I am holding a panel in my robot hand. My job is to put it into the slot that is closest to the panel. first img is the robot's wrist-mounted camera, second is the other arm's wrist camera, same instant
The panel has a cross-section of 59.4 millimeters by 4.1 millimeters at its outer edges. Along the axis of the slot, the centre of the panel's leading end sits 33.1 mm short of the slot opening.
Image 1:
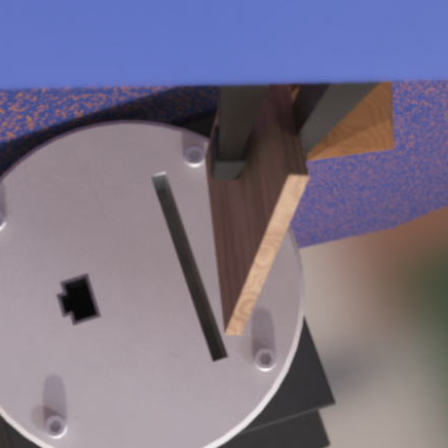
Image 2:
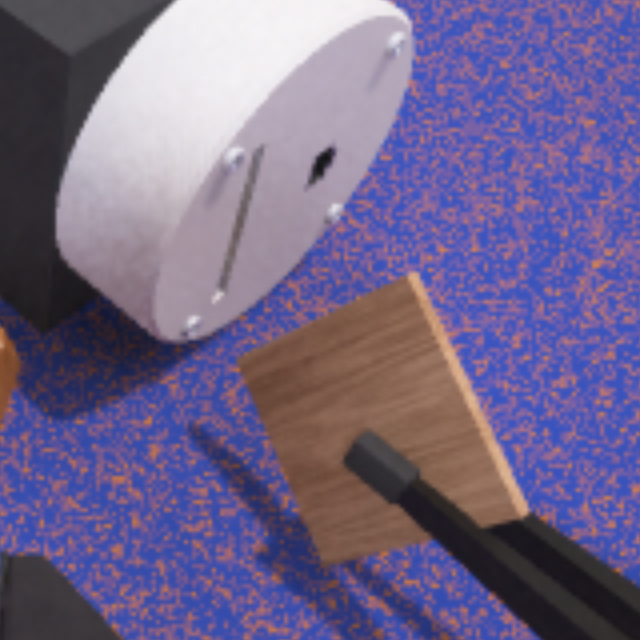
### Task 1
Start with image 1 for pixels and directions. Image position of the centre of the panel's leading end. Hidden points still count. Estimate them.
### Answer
(221,239)

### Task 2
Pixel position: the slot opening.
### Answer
(188,264)

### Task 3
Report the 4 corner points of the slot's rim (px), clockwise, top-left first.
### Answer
(150,176), (165,171), (228,357), (212,362)

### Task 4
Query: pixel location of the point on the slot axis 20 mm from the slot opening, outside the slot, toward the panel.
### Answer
(190,255)

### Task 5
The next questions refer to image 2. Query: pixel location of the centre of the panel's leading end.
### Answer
(318,318)

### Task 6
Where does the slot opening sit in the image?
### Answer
(238,228)

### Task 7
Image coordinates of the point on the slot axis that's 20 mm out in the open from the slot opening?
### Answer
(297,271)

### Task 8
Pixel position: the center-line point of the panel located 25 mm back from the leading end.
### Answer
(360,412)

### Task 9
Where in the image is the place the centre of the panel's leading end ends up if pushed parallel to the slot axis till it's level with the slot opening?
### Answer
(218,242)

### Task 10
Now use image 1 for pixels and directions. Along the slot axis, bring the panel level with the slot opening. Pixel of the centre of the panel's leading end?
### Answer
(214,257)

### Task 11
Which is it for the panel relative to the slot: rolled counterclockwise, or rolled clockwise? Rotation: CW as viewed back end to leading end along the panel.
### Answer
Clockwise

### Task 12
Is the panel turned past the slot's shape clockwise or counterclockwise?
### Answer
clockwise

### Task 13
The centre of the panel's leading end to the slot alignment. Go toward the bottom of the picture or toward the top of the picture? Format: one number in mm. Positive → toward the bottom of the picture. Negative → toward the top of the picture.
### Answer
2.2

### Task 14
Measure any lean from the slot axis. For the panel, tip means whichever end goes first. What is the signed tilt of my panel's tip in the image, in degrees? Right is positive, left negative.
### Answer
-9.2°

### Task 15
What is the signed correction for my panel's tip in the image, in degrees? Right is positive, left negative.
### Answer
9.2°

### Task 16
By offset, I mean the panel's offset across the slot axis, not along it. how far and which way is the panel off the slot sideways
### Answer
7.8 mm right

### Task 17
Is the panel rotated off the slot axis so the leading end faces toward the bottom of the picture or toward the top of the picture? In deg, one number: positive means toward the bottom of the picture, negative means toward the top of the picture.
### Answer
28.2

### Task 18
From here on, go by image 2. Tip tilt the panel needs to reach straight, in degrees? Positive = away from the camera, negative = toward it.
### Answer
+8.5°

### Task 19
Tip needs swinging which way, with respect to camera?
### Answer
Away from the camera.
